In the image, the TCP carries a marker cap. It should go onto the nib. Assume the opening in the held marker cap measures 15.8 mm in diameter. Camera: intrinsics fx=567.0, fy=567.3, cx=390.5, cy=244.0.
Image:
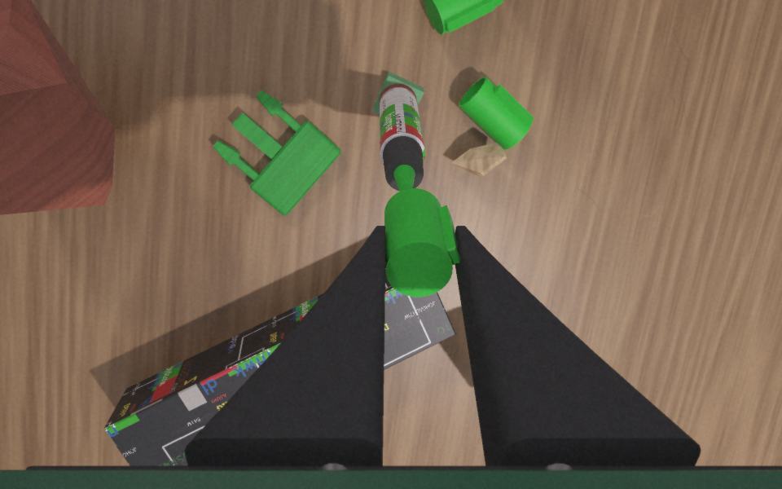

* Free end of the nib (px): [405, 189]
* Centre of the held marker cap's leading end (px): [413, 213]
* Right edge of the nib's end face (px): [412, 188]
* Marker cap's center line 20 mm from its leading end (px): [416, 249]
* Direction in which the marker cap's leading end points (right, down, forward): [-0.02, -0.55, 0.84]
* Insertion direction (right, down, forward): [-0.02, -0.55, 0.84]
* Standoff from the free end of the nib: 0.0163 m
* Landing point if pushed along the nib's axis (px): [410, 188]
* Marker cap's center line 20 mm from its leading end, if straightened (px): [416, 249]
